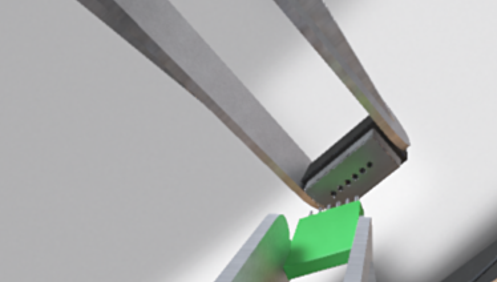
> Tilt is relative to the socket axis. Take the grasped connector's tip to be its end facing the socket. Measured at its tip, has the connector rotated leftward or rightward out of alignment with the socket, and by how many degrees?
Leftward, 2°
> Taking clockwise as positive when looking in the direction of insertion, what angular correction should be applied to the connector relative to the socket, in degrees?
-22°
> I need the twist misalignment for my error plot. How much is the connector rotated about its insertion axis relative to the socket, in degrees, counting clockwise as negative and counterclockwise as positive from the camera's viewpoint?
-22°
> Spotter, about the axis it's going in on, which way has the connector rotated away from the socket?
Clockwise
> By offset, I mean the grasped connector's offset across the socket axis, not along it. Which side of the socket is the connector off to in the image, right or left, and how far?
Left, 3 mm
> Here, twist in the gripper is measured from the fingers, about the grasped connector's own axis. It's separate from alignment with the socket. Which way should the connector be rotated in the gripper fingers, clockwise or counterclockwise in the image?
Clockwise
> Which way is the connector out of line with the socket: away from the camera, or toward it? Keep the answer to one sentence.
It is out of line away from the camera.
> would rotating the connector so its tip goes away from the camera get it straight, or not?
yes
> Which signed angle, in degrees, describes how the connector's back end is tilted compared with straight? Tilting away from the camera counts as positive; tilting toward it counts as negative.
+2°
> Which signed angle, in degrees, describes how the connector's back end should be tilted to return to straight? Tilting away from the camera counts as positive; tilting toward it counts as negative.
-2°
